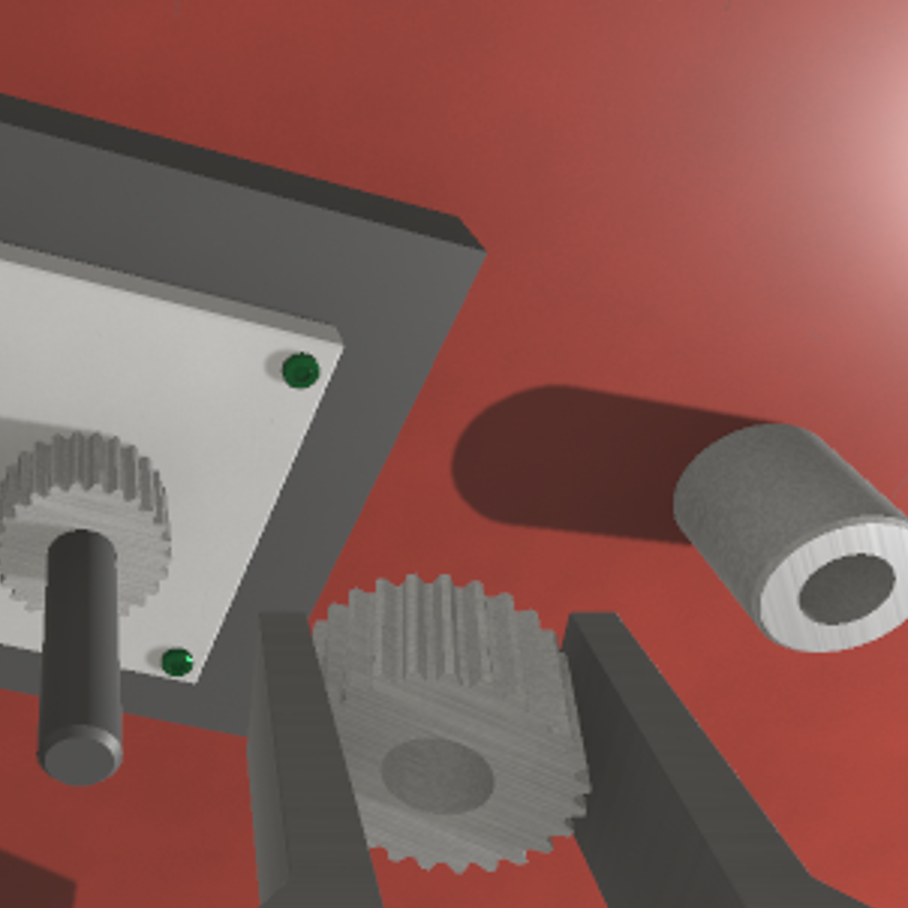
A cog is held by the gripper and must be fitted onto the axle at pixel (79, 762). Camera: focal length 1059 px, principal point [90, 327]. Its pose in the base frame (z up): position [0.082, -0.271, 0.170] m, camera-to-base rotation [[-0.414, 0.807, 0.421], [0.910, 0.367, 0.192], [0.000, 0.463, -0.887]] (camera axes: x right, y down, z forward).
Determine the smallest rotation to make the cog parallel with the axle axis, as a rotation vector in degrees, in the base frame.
[-13, -6, 0]
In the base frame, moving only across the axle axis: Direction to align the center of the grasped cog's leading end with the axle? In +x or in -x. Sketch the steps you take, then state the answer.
Move right ≈ -43.6 mm, along [-0.58, 0.82, 0.00]
Move away from the camera ≈ 11.3 mm, along [0.82, 0.58, 0.00]
x: -43.6 × -0.58 + 11.3 × 0.82 = 34.6 mm
Answer: +x
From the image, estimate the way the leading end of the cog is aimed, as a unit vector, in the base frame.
[-0.11, 0.23, -0.97]
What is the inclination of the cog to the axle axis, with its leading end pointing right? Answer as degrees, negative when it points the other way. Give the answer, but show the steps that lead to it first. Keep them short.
Leading end at [433, 673]
10 mm back along its center line: [435, 741]
If it were straight, that would be at [460, 743]
The difference has a component of 24.0 px left
At about 9.58 px/mm, that's 24.0 / 9.58 = 2.5 mm
Its back end leans asin(2.5 / 10) = 14° that way, so its leading end points right
Answer: +14
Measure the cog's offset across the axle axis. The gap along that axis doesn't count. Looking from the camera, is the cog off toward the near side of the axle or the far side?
Near side
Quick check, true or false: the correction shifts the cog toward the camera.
False
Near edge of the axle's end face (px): [72, 737]
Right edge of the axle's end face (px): [114, 757]
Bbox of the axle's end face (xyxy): [44, 737, 114, 786]
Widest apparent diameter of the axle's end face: 70 px
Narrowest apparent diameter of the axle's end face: 48 px
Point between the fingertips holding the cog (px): [424, 685]
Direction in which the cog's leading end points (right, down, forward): [0.25, -0.45, 0.85]
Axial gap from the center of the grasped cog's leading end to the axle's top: 3.8 mm
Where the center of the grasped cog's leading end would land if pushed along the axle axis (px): [424, 648]
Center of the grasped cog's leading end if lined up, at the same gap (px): [79, 787]
